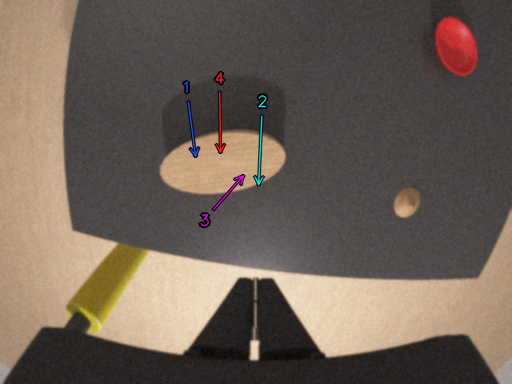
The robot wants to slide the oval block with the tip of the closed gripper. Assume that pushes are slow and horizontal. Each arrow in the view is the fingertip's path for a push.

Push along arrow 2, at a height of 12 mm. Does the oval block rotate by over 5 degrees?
Yes.

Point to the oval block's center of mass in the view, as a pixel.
[221, 161]
